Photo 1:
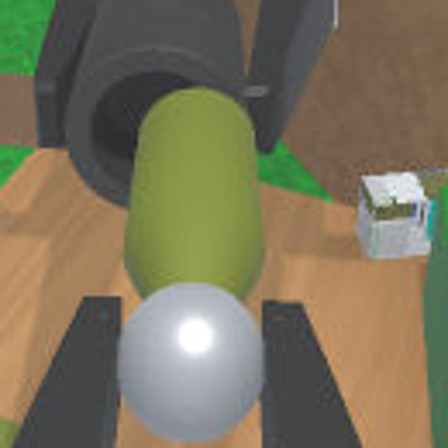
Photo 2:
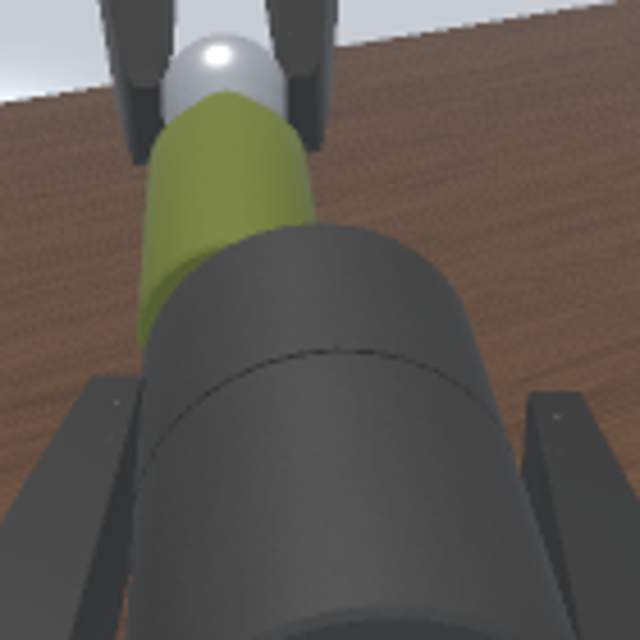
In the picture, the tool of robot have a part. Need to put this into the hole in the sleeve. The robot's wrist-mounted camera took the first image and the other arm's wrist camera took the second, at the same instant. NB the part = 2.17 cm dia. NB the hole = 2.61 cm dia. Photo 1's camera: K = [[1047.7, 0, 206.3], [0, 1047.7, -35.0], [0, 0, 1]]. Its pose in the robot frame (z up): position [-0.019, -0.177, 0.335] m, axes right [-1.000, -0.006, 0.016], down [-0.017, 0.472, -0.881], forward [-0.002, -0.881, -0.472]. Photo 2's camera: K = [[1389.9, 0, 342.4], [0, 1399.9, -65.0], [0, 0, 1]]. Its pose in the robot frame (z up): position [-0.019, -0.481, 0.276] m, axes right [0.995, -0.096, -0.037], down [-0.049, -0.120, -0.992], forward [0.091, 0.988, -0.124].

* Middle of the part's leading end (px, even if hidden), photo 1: (196, 140)
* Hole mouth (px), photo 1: (156, 133)
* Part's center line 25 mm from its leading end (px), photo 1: (195, 211)
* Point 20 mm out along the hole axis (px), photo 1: (151, 186)
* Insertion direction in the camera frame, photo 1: [0.00, -0.30, 0.95]
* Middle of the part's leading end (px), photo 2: (235, 330)
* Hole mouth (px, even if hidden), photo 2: (310, 371)
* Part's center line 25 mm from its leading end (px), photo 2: (230, 218)
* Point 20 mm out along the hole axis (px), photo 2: (297, 272)
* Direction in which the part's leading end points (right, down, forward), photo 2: [0.10, 0.30, -0.95]
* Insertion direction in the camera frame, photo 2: [0.10, 0.30, -0.95]
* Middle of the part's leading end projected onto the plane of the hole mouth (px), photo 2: (237, 362)
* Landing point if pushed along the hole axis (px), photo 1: (197, 126)
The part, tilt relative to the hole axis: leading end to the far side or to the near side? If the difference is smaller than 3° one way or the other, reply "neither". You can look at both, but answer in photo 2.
neither
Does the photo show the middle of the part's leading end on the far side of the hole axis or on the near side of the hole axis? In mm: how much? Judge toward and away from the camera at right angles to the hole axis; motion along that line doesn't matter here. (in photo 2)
2 mm to the near side
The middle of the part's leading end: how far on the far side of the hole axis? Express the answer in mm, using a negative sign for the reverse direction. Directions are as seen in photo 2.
-2
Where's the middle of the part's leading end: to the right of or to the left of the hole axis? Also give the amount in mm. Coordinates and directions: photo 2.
8 mm left
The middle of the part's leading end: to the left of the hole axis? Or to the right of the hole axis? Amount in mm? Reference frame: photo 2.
8 mm left
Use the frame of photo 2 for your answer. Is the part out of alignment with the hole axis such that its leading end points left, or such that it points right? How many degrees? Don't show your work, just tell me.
0.0°
